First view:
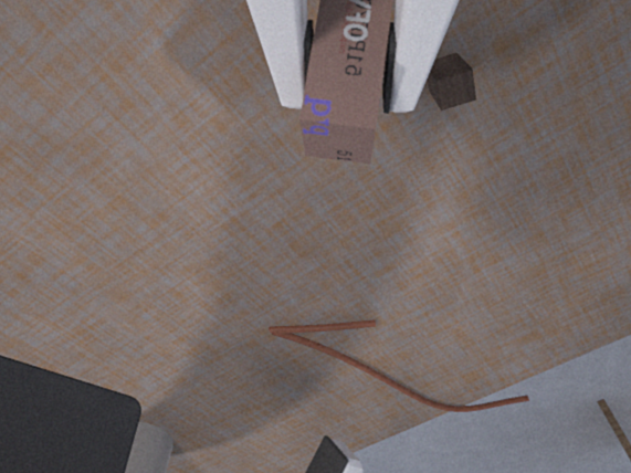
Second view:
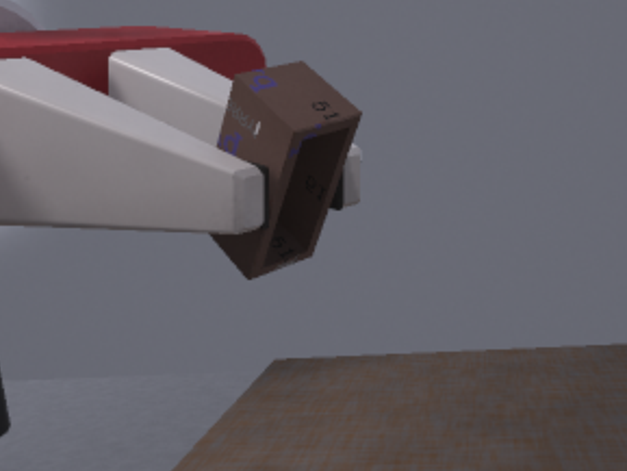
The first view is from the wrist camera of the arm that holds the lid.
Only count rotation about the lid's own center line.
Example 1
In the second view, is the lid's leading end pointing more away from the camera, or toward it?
toward

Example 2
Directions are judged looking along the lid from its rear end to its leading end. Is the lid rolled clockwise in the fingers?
yes

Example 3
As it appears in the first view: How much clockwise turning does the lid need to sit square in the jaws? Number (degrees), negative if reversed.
-6

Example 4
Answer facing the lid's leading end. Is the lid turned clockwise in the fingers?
no

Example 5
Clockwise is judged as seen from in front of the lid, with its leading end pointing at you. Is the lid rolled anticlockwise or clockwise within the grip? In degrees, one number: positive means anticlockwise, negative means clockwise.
6
